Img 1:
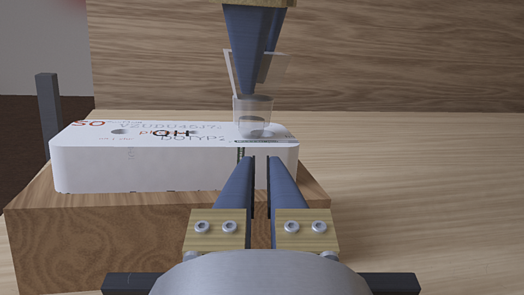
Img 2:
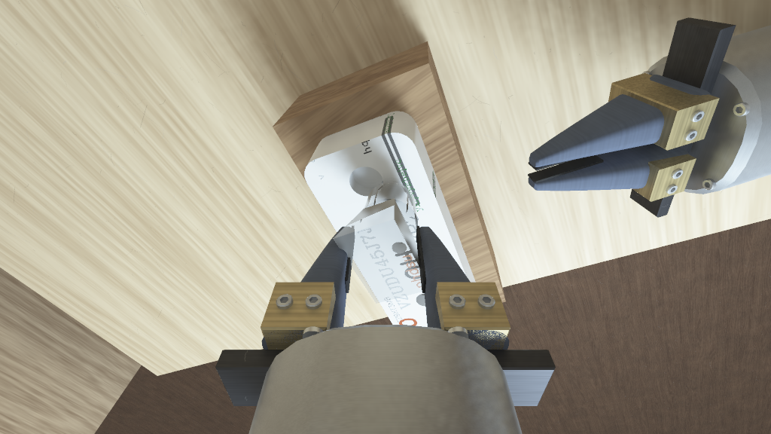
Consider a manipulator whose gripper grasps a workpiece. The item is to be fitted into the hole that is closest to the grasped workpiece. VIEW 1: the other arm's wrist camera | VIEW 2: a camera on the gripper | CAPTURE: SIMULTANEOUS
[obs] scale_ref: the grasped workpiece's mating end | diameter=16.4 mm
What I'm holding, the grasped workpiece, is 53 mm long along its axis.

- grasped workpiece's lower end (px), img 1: [250, 136]
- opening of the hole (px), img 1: [262, 133]
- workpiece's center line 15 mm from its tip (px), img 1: [252, 113]
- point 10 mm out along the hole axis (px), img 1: [263, 118]
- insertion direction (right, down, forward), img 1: [-0.07, 0.95, 0.31]
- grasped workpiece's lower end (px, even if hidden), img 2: [392, 192]
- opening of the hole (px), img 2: [366, 181]
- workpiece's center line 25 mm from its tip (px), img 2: [389, 222]
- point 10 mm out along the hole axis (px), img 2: [363, 192]
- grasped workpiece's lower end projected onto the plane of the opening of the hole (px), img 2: [392, 192]
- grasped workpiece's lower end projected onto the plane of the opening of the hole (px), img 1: [250, 137]
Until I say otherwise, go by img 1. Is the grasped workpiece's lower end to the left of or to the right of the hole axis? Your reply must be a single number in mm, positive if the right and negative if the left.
-7.9
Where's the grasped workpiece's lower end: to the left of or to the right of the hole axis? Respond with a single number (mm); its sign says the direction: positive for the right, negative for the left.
-7.9
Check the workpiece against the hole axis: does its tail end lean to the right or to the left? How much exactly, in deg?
0.5 degrees right
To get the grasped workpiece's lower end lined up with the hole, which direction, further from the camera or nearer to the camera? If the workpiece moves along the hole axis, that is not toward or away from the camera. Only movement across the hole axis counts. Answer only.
further
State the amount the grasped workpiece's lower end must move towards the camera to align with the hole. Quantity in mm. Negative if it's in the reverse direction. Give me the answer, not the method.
-11.8
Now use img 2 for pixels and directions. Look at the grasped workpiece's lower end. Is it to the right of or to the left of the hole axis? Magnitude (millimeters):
13.8 mm right
